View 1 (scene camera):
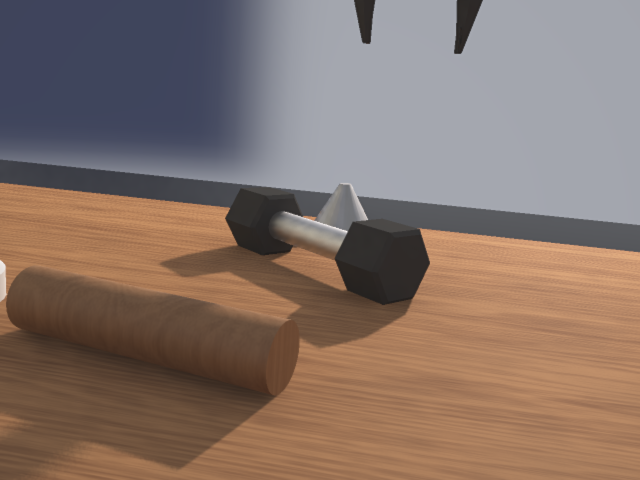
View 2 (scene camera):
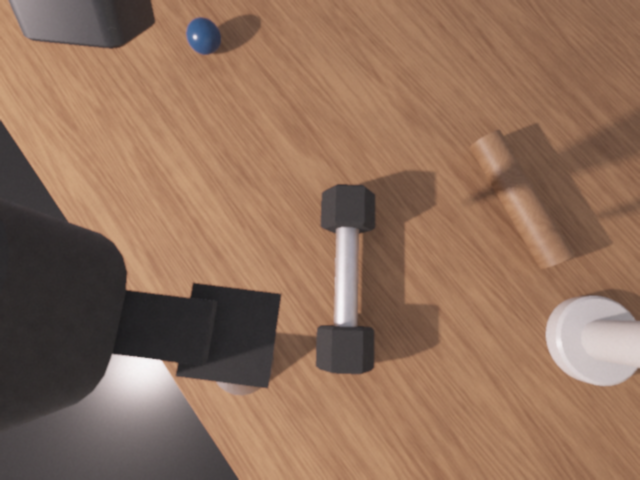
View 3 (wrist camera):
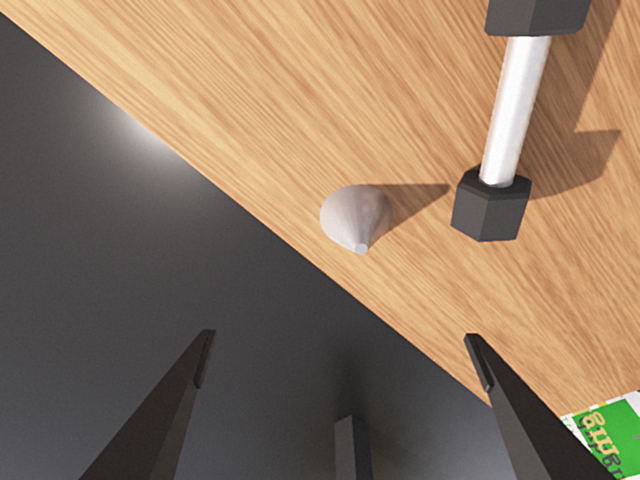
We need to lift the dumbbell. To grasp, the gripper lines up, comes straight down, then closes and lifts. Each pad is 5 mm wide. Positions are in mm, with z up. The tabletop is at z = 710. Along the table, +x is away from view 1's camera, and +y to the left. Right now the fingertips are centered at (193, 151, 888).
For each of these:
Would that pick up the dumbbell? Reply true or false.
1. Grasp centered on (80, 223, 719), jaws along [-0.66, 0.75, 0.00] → true
